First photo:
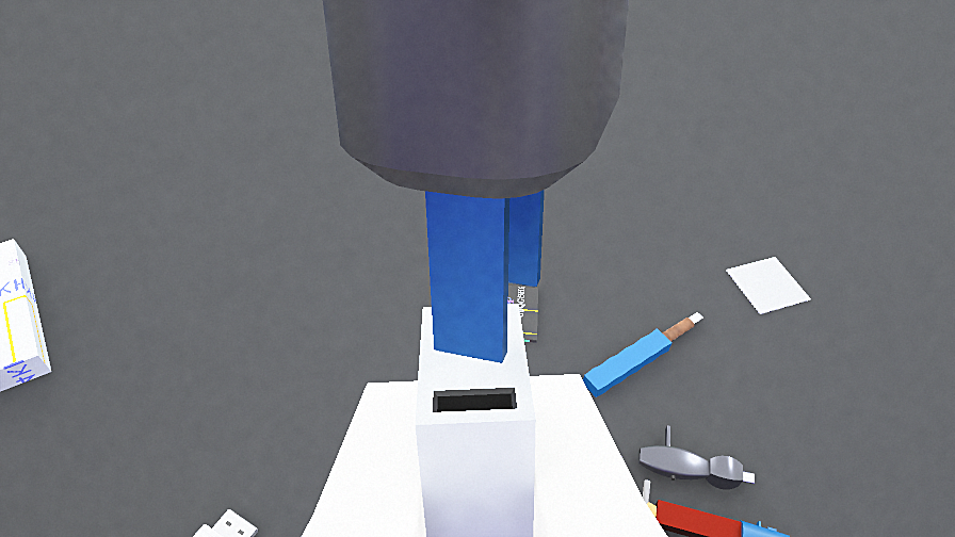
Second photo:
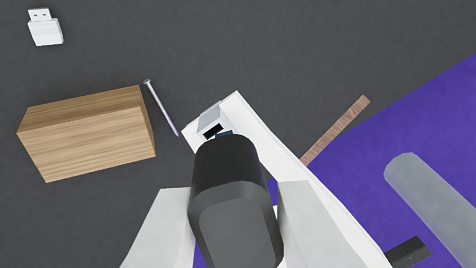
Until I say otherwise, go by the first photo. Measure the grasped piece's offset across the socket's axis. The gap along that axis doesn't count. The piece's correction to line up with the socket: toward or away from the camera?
Away
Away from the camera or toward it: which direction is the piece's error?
Toward the camera.
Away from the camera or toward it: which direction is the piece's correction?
Away from the camera.
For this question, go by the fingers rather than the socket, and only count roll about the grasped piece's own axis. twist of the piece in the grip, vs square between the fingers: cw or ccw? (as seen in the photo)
ccw
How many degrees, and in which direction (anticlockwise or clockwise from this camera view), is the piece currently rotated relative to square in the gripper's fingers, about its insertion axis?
13°, anticlockwise
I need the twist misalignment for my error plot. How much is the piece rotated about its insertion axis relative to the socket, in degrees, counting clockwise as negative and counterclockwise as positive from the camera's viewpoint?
-20°
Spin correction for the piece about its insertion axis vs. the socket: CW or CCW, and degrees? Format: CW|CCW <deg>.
CCW 20
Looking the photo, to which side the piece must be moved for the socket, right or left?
Left
